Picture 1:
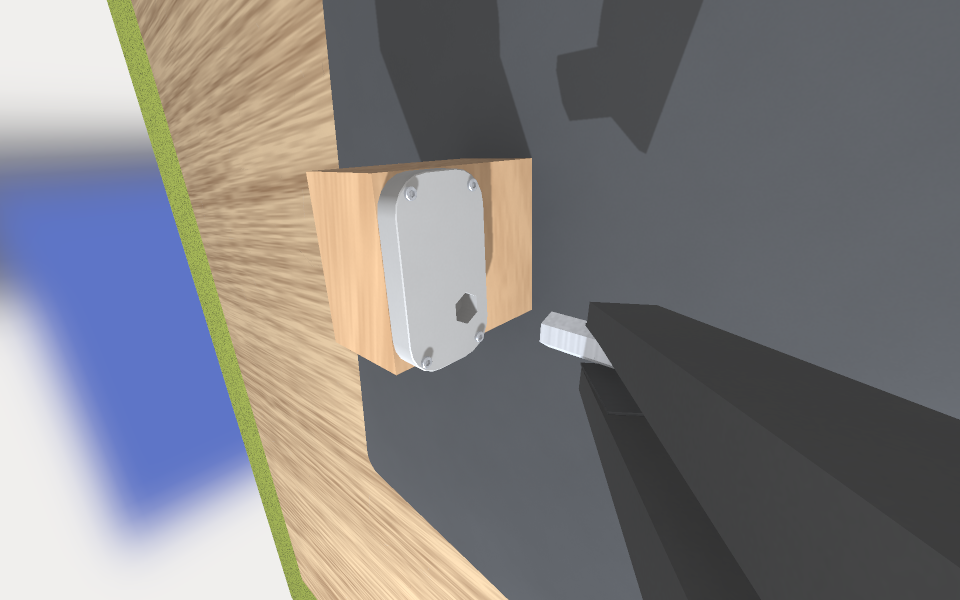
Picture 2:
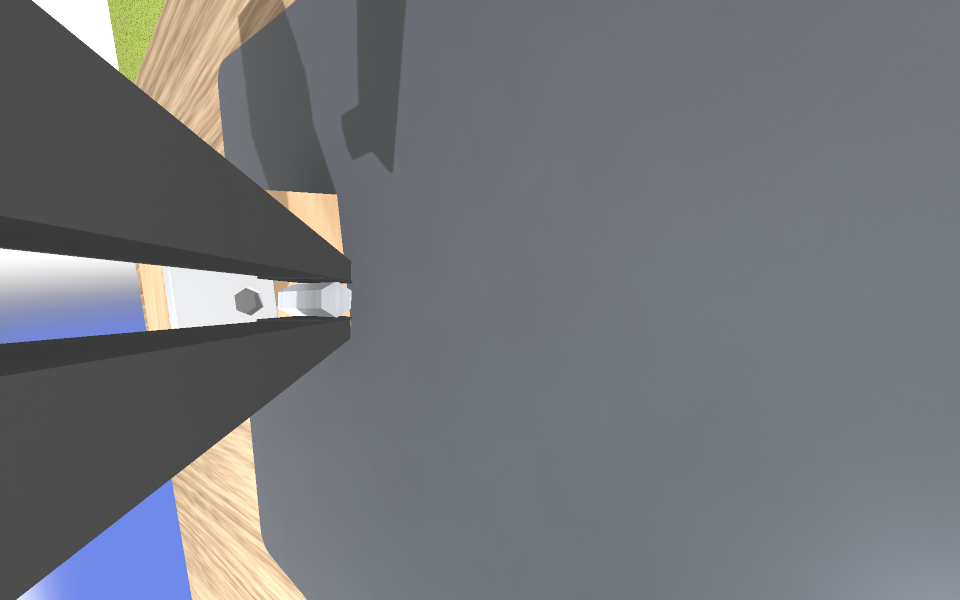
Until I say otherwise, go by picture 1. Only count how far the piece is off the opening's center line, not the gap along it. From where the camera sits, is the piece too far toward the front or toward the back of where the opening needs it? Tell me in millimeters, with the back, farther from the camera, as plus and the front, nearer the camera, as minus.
+2.8 mm
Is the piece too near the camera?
No
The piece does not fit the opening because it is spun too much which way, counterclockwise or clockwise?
clockwise
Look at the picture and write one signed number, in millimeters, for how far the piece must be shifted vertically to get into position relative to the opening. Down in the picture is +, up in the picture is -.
+1.5 mm
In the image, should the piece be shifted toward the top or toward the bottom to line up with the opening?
Toward the bottom
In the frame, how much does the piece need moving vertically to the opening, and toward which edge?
1.5 mm, toward the bottom edge
